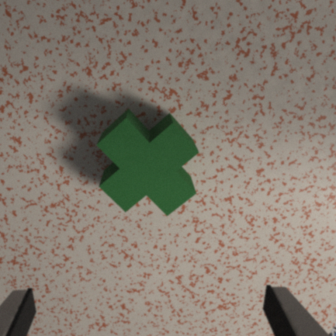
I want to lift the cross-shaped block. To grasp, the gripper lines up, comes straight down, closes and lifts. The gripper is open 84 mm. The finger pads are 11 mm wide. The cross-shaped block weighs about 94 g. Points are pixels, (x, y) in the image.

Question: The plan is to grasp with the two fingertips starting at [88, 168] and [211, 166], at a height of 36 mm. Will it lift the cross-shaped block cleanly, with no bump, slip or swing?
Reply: No
